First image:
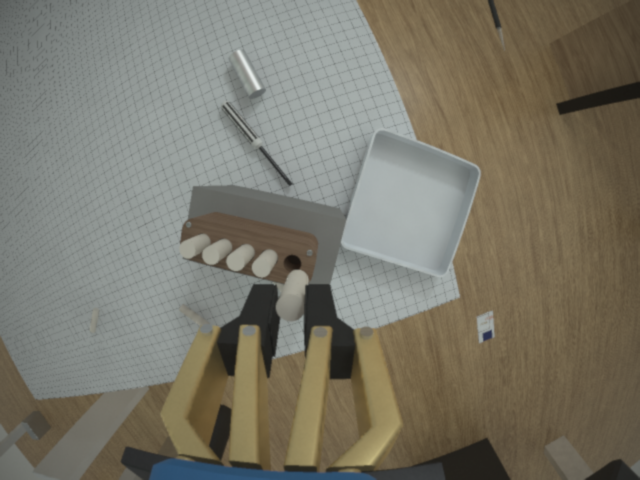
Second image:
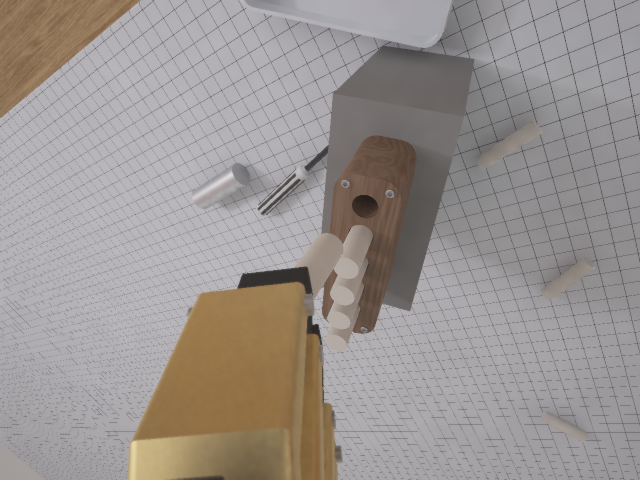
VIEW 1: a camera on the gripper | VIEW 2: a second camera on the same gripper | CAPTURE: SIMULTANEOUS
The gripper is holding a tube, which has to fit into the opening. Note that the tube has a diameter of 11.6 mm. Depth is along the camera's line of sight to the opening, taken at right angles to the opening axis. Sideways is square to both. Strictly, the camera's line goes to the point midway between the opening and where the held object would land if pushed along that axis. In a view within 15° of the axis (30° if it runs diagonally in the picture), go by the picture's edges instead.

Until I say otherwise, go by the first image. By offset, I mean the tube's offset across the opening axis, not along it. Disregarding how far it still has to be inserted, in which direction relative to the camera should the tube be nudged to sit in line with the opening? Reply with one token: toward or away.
away
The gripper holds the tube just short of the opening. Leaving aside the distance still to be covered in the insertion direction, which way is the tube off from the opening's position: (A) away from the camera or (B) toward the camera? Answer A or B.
B
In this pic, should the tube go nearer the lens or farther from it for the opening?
Farther
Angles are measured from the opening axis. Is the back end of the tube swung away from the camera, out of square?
No
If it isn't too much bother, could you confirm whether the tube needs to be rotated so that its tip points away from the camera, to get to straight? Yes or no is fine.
No
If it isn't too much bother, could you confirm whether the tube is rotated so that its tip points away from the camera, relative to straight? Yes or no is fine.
Yes
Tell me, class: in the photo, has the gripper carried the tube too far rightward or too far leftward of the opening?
It has carried it too far rightward.
